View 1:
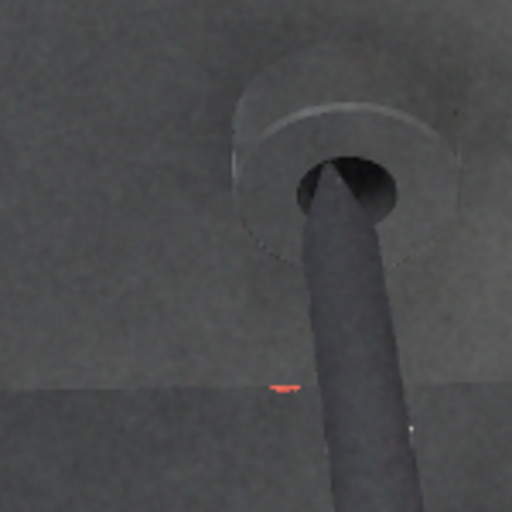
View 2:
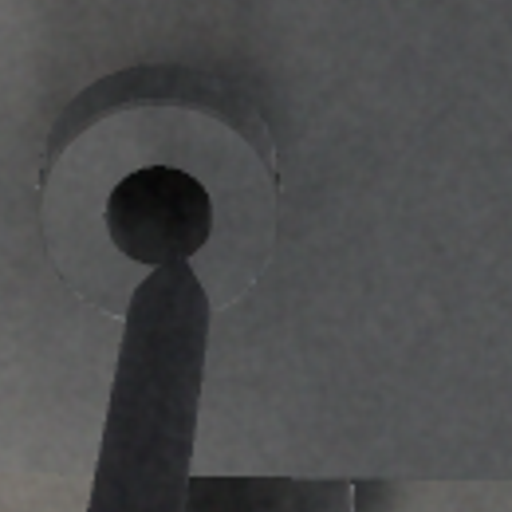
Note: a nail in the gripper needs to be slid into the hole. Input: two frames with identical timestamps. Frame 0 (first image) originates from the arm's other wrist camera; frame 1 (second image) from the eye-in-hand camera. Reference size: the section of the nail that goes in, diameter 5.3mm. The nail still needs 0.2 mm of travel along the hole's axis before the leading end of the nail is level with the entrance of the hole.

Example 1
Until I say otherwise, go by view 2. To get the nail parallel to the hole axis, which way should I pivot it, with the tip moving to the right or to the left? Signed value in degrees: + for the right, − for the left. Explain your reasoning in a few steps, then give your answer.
Tip at (178, 257)
30 mm back along its center line: (140, 487)
If it were straight, that would be at (182, 473)
The difference has a component of 42.8 px to the left
At about 17.99 px/mm, that's 42.8 / 17.99 = 2.4 mm
Its tail end leans asin(2.4 / 30) = 5° that way, so its tip points to the right
Answer: -5

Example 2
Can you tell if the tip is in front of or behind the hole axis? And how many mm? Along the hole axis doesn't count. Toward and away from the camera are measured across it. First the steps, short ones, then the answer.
View 2: tip at (178, 257), hole at (159, 216)
View 1: tip at (328, 167), hole at (347, 194)
Let g be the gap along the axis, d the offset away from view 2's camera, and s the offset to the right in view 2
s ≈ 1.3 mm
In view 2 it looks 2.7 mm out along the axis: 0.38 g + 0.92 d - 0.01 s = 2.7
In view 1 it looks -2.0 mm out along the axis: 0.67 g - 0.74 d + 0.01 s = -2.0
Solving: g = 0.2 mm, d = 2.9 mm
Answer: behind, 2.9 mm

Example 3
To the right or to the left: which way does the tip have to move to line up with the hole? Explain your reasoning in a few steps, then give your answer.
Tip at (178, 257), hole at (159, 216)
Gap along the axis ≈ 0.2 mm
Pushed straight in, it lands at (178, 255)
Its miss has a component of 18.7 px to the right
Scale that way ≈ 14.87 px/mm
Offset = 18.7 / 14.87 = 1.3 mm
Answer: left

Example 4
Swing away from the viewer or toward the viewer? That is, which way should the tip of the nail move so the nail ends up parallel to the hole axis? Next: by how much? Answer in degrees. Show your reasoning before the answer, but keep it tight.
If it were straight, the nail would be seen about 24° from end-on
It's seen about 26° from end-on
Its tail end leans 26 - 24 = 2° away from the viewer, so its tip points toward the viewer
Answer: away, 2 degrees
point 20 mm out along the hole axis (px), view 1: (354, 403)
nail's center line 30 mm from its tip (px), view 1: (375, 484)
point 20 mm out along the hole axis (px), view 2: (159, 346)
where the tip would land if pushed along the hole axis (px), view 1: (328, 165)

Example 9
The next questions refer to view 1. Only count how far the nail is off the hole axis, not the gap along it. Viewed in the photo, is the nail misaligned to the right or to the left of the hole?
Left

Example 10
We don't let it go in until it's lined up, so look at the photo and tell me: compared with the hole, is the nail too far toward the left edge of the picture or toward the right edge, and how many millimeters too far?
Toward the left edge, 1.3 mm
